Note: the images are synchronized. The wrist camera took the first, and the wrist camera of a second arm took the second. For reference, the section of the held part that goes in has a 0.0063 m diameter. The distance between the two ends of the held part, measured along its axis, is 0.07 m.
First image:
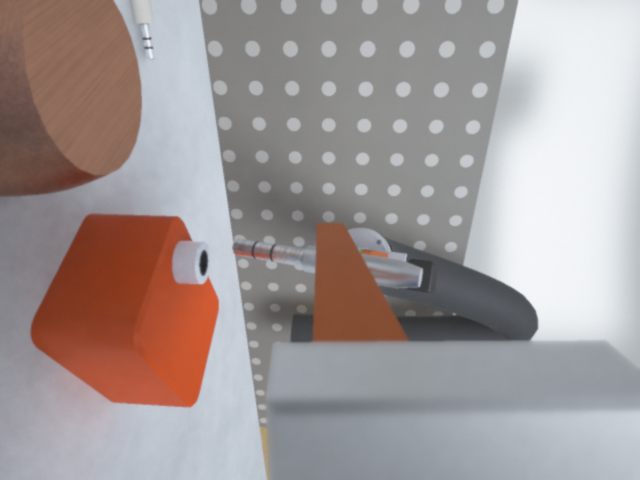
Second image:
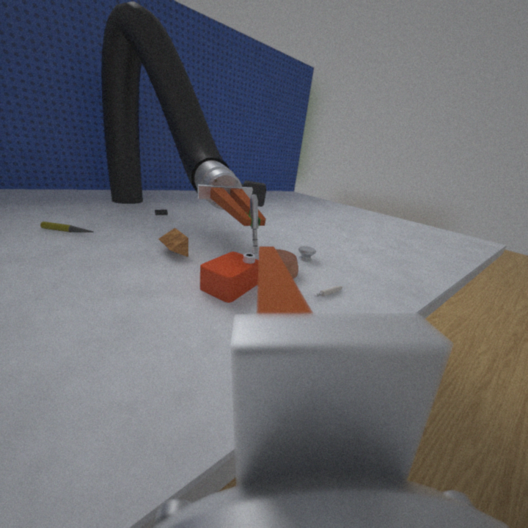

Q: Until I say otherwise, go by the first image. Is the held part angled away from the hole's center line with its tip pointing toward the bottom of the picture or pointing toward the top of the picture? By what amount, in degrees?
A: 7° up
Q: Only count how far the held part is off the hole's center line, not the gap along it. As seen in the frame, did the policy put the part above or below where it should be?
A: Above
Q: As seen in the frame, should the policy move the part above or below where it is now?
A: Below
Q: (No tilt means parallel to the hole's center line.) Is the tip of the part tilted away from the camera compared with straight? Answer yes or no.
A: yes
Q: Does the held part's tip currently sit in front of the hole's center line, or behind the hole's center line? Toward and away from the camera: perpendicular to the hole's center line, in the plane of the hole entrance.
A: behind
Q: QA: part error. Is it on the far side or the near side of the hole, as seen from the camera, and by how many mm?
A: Far side, 12.1 mm
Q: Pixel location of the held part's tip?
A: (235, 246)
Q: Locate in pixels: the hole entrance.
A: (203, 262)
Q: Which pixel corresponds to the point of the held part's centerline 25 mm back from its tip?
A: (294, 256)
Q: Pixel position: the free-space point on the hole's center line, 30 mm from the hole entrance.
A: (288, 266)
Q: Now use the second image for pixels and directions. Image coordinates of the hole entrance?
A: (249, 255)
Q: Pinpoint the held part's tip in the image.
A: (255, 253)
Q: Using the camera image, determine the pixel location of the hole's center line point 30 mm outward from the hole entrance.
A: (251, 232)
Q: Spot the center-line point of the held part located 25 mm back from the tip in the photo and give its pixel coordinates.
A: (254, 232)
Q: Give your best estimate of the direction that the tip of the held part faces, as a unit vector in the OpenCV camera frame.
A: [0.03, 0.99, 0.12]
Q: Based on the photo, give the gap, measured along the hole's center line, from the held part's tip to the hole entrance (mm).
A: 7.7
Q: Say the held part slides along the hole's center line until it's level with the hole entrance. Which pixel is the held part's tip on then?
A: (254, 259)
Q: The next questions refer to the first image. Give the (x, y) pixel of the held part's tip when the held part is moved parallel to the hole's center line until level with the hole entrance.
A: (215, 245)
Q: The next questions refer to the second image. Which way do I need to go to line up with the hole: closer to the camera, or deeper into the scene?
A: Deeper into the scene.
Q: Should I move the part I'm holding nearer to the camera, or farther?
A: I should move it farther.
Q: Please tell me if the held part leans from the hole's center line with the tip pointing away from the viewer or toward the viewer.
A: toward
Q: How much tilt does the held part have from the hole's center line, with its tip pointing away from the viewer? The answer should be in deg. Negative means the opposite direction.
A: -17
